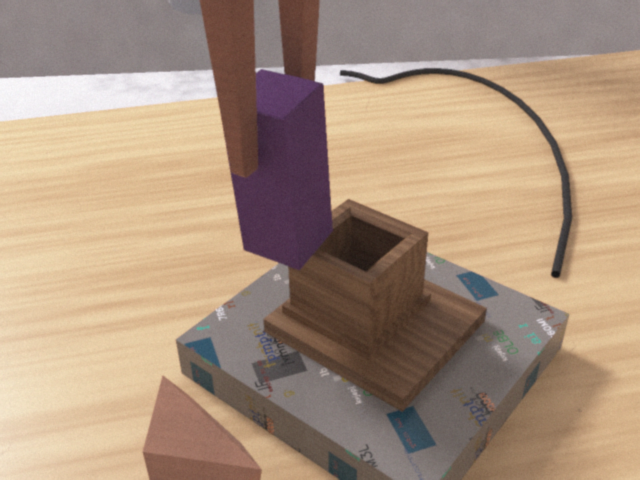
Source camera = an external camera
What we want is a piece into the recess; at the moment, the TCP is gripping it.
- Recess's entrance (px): (358, 237)
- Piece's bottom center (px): (288, 241)
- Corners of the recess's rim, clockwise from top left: (310, 241), (351, 210), (405, 233), (365, 267)
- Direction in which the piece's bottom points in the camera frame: [0.06, 0.76, 0.65]
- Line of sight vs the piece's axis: 49 degrees
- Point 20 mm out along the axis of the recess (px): (359, 184)
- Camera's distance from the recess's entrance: 23.6 cm
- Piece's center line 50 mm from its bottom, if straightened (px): (281, 96)
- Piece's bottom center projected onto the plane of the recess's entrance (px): (288, 243)
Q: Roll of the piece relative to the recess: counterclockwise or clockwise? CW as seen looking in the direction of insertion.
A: Counterclockwise
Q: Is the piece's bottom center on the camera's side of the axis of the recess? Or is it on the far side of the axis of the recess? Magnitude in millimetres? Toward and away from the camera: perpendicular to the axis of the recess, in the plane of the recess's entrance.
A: Camera's side, 3 mm
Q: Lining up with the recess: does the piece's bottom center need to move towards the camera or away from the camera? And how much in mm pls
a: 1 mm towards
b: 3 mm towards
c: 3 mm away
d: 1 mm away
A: c
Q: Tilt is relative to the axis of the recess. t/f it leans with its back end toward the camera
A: true
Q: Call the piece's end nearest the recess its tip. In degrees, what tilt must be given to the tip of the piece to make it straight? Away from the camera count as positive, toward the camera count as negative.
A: -5°
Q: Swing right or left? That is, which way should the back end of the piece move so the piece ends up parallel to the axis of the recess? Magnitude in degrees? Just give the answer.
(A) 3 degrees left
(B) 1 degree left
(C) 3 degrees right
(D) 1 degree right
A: C
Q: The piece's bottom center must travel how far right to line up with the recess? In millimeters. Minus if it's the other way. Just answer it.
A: 22
